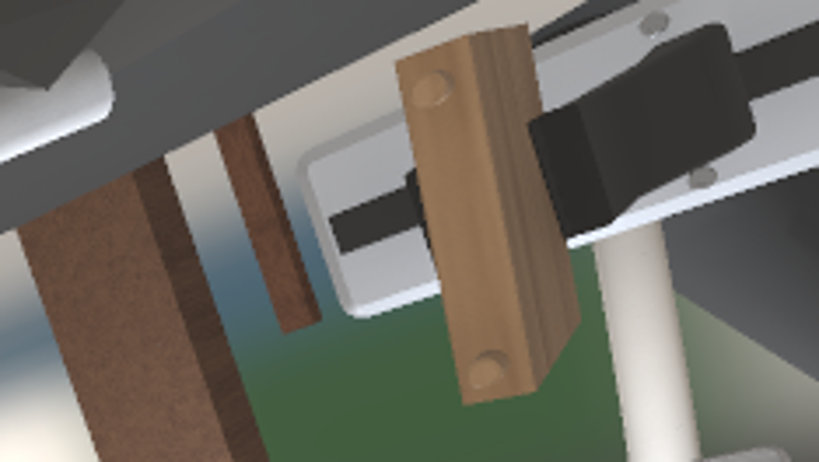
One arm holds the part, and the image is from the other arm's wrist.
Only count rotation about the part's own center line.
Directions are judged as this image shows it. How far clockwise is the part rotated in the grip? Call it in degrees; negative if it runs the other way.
+6
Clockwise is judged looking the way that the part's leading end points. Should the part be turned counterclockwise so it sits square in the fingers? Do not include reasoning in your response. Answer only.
no
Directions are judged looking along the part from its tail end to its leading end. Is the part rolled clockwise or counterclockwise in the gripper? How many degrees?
counterclockwise, 6 degrees
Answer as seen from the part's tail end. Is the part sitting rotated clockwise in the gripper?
no
